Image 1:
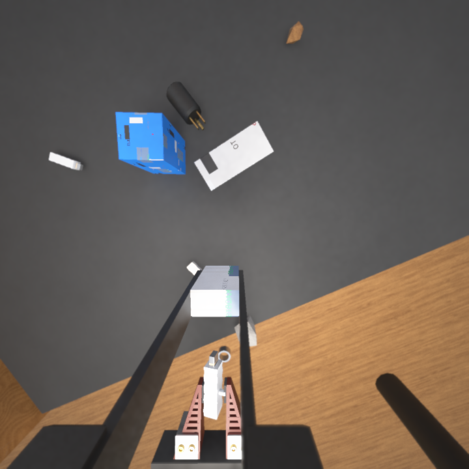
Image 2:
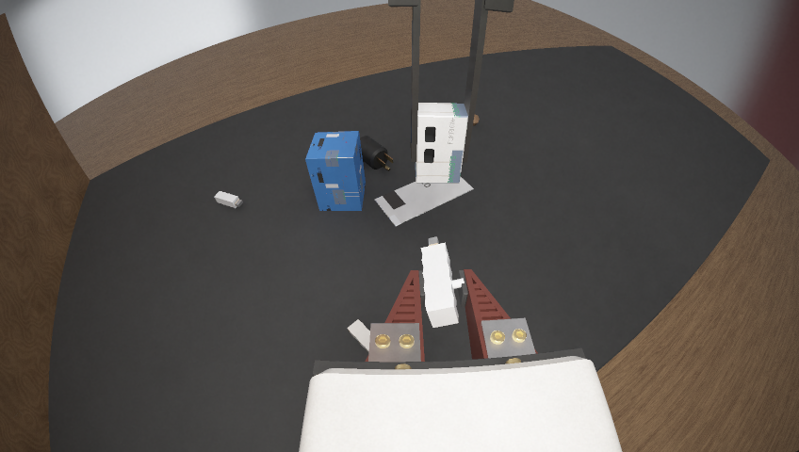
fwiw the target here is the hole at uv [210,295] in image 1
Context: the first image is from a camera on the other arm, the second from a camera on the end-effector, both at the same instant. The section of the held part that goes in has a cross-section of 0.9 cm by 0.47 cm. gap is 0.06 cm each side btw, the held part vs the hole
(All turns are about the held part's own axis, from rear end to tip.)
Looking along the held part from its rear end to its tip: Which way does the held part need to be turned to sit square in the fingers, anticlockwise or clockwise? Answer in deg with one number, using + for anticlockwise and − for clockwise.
-15.7

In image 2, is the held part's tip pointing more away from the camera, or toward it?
Away

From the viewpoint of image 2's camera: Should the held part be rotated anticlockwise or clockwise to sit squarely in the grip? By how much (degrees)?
Clockwise, 15.7°
